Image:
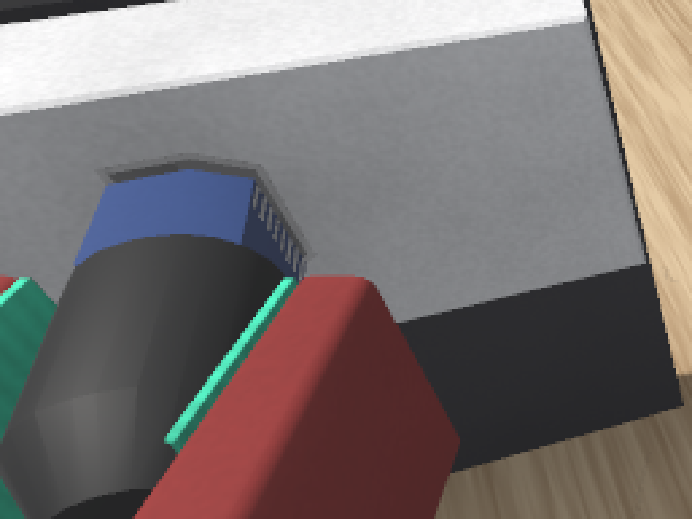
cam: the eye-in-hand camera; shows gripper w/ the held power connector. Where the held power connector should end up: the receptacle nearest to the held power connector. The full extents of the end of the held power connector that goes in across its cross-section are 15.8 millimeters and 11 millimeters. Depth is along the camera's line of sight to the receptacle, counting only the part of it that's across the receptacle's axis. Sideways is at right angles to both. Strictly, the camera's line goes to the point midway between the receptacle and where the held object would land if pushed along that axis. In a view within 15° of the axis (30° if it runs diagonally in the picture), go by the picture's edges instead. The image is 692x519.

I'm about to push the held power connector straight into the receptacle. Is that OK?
Yes. It's lined up and straight, so slide it straight in.

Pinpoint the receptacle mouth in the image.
(221, 226)

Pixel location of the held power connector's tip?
(220, 234)

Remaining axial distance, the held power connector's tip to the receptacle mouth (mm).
1.4 mm

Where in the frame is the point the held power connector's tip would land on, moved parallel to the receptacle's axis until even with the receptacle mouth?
(222, 226)

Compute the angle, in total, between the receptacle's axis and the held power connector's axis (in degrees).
1°
